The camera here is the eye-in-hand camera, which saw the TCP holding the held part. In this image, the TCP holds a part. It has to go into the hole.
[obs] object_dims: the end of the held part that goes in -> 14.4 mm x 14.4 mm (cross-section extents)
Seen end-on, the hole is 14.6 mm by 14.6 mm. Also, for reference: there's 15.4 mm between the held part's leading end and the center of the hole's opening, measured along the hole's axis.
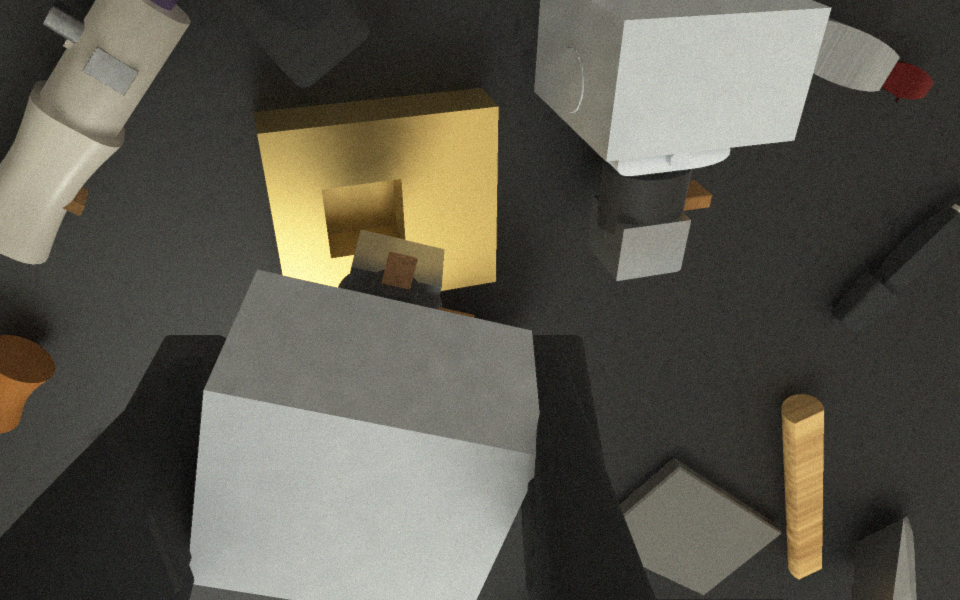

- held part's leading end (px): (394, 272)
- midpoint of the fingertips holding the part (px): (377, 375)
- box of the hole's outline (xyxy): [321, 178, 406, 258]
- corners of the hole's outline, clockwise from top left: (321, 189), (401, 178), (406, 246), (330, 258)
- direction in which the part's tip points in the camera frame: [0.00, -0.58, 0.82]
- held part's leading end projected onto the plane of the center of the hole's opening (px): (378, 229)
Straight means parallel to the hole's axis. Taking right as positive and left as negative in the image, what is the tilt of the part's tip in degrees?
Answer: 16°
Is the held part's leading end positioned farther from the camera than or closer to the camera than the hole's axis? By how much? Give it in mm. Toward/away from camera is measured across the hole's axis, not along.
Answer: farther, 3.0 mm
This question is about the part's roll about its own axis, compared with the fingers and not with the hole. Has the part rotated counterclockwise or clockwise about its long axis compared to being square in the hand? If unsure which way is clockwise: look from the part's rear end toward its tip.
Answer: clockwise
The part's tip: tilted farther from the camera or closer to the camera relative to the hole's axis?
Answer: farther
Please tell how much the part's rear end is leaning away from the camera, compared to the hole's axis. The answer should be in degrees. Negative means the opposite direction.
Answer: -4
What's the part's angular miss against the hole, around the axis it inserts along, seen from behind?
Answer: 16 degrees clockwise
